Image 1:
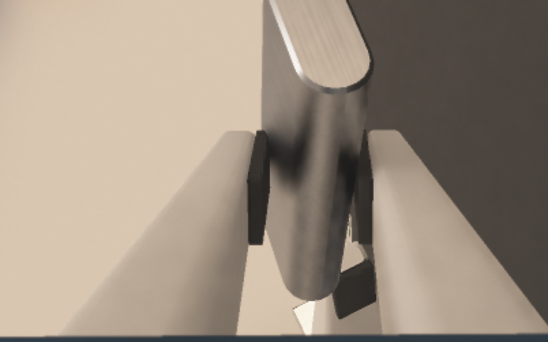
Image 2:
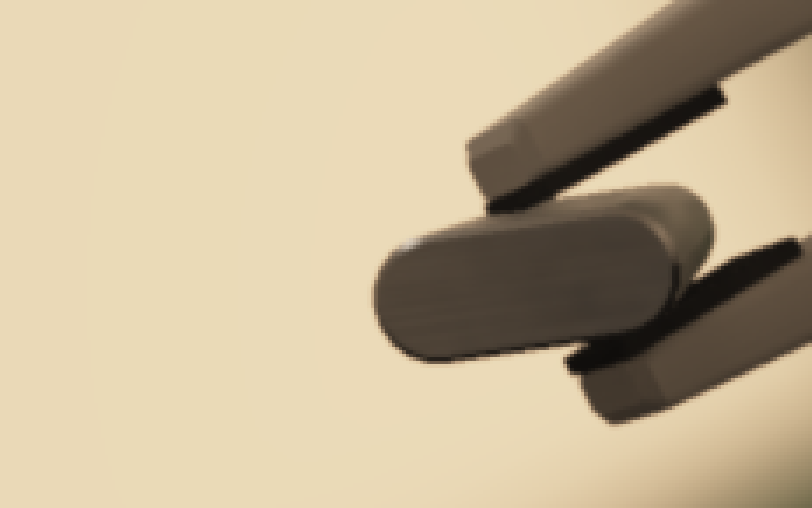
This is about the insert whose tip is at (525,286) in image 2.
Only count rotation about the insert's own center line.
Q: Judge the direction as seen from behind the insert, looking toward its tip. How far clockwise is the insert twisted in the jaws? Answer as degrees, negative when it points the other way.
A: -17.9
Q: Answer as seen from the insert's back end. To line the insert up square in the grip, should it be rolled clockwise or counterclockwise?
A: clockwise
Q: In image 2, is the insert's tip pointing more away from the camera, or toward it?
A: toward
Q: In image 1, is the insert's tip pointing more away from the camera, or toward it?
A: away
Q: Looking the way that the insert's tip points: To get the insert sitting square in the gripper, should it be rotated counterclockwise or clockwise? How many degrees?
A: clockwise, 17.9 deg
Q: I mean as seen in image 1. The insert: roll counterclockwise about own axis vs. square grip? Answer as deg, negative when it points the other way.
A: 17.9
